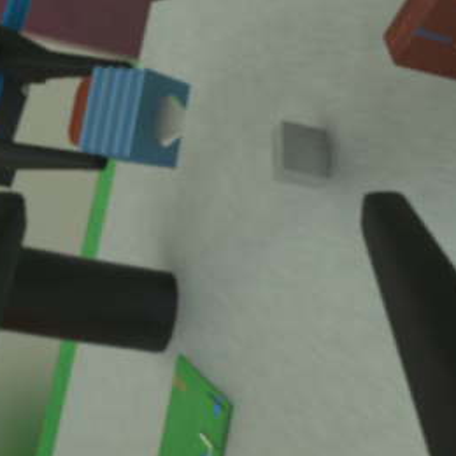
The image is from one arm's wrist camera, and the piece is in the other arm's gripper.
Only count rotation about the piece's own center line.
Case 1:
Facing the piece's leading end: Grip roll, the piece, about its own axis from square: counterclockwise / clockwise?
counterclockwise
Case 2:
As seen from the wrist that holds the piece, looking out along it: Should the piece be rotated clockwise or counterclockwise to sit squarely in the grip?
counterclockwise
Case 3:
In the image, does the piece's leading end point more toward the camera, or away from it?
toward
